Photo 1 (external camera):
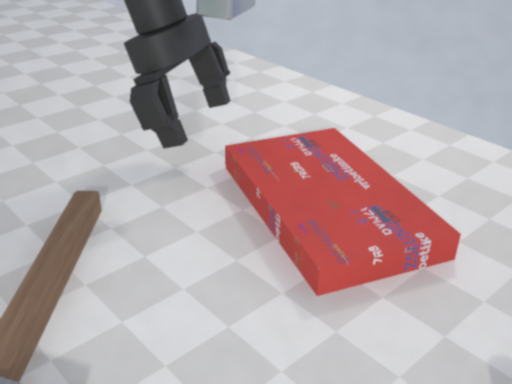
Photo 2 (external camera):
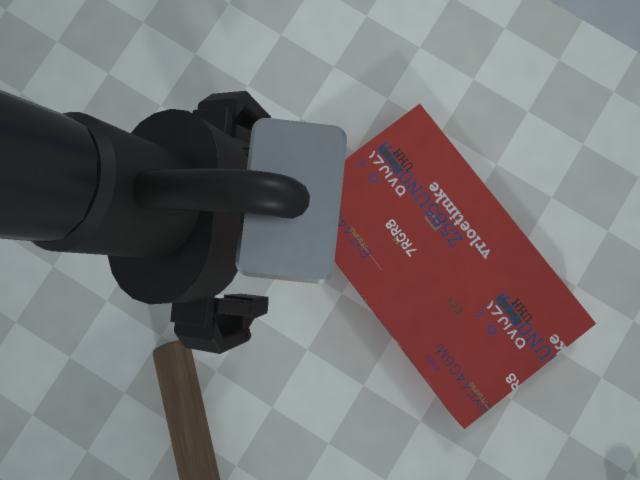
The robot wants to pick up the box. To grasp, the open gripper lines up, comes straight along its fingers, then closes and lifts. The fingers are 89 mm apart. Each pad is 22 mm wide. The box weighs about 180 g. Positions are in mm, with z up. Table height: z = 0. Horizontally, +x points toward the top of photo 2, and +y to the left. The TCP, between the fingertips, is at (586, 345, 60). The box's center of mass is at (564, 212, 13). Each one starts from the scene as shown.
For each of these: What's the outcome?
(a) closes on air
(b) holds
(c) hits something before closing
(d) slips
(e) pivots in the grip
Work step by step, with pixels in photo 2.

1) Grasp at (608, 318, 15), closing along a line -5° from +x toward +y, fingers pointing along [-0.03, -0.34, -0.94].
Open fingertips: (299, 262) and (309, 152)
Their height above the table: 15 mm
Way in: clear.
The fingers overlap it by 14 mm from their tips.
They meet a corner or a slope.
That's too steep for friction to hold.
Answer: d

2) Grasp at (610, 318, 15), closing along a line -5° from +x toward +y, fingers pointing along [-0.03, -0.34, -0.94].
Open fingertips: (298, 259) and (308, 149)
Their height above the table: 15 mm
Way in: clear.
The fingers overlap it by 13 mm from their tips.
They meet a corner or a slope.
That's too steep for friction to hold.
Answer: d
